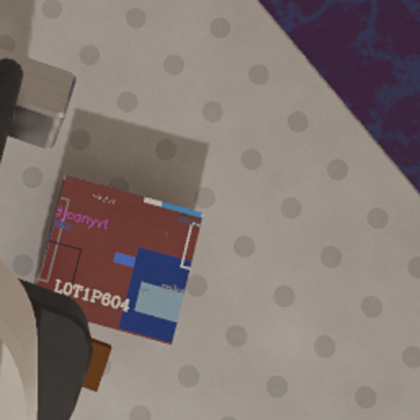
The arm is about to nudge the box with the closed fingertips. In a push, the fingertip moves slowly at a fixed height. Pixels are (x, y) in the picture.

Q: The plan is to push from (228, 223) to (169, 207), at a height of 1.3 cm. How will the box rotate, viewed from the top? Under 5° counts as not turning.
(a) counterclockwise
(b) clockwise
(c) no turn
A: a
